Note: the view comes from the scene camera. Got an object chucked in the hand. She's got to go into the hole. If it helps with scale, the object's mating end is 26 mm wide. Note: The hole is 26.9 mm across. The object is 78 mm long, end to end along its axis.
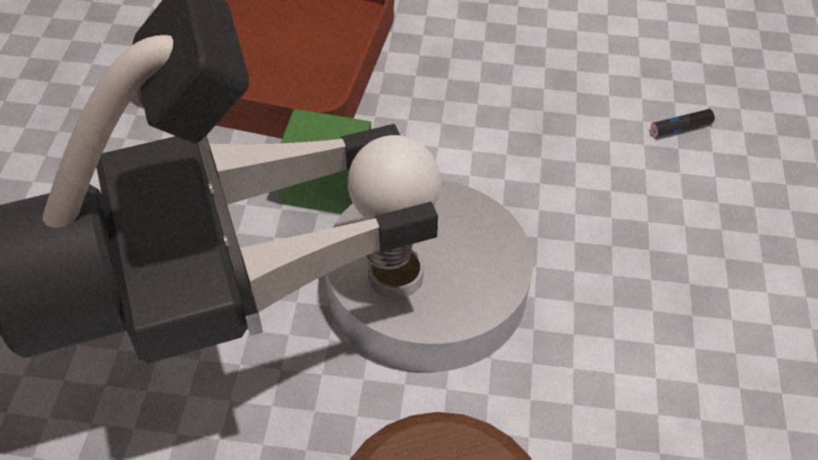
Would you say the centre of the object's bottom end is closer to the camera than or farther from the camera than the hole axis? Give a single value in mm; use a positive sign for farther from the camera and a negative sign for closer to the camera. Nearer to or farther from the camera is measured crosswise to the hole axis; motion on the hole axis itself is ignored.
3.3
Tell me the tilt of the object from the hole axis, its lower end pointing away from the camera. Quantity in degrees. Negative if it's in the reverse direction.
-1
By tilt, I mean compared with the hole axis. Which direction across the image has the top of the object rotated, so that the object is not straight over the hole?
Right
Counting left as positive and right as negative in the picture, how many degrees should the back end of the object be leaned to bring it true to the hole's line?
3°
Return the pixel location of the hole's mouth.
[395, 266]
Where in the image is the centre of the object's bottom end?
[388, 251]
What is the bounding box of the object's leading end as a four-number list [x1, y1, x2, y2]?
[366, 235, 409, 268]
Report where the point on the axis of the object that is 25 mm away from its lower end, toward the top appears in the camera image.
[390, 221]
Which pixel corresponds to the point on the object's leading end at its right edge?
[409, 253]
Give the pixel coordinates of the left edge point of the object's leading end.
[366, 250]
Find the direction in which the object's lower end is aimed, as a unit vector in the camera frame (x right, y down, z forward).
[-0.07, 0.64, 0.76]
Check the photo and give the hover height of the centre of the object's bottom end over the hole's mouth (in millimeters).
8.7
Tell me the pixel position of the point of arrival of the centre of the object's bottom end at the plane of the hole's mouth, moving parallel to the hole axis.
[387, 261]
